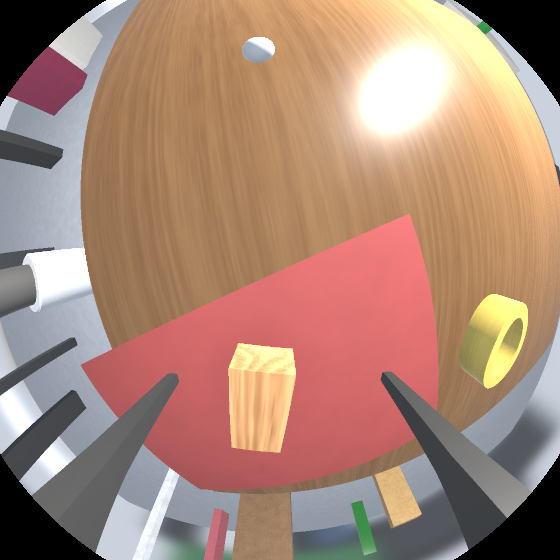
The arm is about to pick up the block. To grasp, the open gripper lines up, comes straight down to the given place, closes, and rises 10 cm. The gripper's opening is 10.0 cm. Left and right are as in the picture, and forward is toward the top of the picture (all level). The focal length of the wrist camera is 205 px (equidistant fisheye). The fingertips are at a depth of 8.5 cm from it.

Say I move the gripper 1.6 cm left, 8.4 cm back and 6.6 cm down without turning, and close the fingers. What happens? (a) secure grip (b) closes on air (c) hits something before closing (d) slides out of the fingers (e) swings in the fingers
a

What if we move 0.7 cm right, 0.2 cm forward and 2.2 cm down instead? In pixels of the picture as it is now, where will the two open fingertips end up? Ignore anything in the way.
(204, 354) and (377, 350)

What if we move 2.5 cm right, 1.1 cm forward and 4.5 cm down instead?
(240, 326) and (387, 321)
